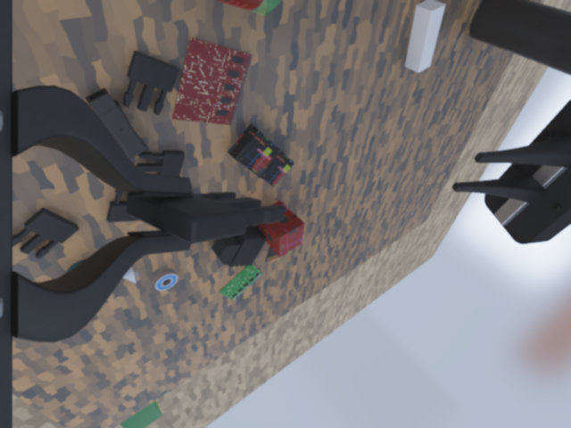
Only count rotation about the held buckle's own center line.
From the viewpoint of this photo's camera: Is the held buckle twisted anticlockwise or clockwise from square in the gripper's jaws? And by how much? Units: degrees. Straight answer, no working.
clockwise, 13.2°

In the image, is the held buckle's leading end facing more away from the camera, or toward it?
away
